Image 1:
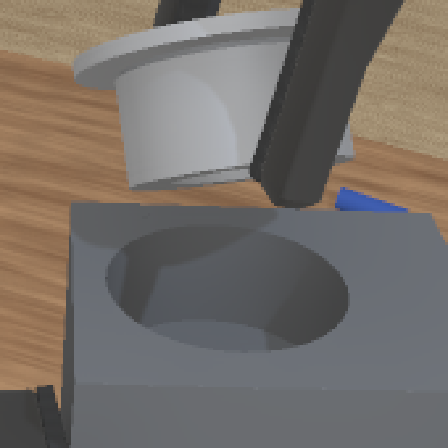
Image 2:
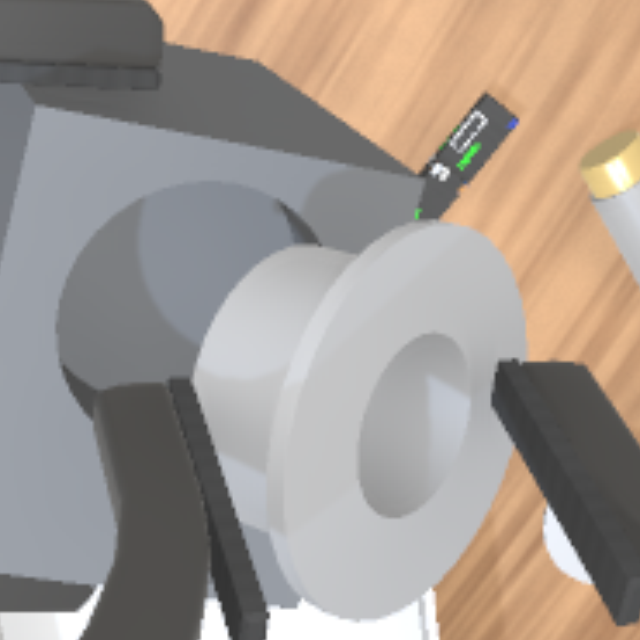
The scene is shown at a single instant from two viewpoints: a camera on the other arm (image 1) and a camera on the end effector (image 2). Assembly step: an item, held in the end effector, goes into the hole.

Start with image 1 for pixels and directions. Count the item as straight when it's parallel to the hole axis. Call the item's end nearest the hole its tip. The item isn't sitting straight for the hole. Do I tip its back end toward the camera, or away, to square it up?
Toward

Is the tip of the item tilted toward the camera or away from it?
toward

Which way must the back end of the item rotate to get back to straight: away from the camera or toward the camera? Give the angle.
Toward the camera, 29.5°

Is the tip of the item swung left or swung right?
It's swung right.

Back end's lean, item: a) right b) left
b

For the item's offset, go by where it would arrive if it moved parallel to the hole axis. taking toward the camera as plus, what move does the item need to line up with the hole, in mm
+7 mm

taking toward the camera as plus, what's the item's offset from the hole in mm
-7 mm
